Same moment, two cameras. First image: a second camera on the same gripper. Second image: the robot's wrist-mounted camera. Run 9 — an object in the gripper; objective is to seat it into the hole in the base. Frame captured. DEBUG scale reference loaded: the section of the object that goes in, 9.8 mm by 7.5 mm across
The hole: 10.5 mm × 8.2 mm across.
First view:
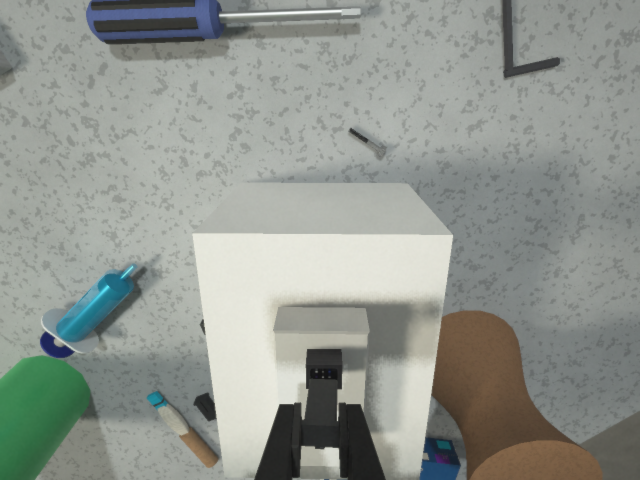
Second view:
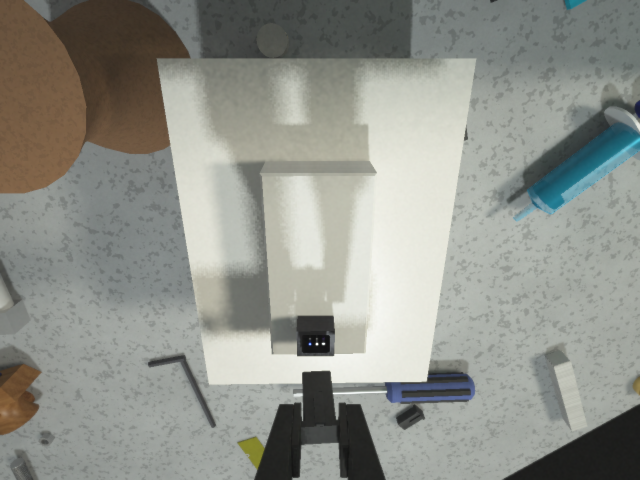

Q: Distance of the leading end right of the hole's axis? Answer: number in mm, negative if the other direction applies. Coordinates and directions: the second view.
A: 0

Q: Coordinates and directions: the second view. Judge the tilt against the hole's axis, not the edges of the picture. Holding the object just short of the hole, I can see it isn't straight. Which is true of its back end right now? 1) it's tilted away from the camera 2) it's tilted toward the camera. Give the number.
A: 1

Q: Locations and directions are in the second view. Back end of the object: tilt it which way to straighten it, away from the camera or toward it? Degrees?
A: Toward the camera, 4°

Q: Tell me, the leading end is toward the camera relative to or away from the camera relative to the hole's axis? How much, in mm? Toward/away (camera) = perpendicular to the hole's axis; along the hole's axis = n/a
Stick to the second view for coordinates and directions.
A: 5 mm away

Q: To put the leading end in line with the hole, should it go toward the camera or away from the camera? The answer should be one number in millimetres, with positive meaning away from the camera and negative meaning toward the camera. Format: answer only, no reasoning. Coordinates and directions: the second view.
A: -5

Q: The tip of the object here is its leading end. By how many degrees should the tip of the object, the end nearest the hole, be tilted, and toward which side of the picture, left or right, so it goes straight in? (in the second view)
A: 3° to the right

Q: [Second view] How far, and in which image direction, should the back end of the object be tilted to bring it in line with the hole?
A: 3° to the left
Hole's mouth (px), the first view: [324, 377]
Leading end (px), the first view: [323, 387]
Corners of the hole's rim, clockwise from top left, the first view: [310, 368], [337, 368], [337, 385], [310, 385]
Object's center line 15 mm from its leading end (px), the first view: [320, 420]
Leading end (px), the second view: [316, 378]
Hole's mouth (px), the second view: [315, 344]
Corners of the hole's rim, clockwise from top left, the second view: [301, 335], [330, 334], [330, 352], [301, 353]
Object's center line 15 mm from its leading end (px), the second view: [319, 416]
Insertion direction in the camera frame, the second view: [-0.02, -0.41, 0.91]
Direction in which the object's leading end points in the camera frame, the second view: [-0.06, -0.47, 0.88]
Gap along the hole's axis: 11 mm
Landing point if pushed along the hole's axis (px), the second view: [316, 355]
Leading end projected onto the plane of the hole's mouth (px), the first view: [323, 365]

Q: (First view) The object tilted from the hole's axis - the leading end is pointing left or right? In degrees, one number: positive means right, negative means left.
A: 3

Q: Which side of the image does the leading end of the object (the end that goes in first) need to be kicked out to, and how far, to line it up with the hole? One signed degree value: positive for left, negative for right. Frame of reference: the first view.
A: 3°

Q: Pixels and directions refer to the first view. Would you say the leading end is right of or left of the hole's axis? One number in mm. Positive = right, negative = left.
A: 0
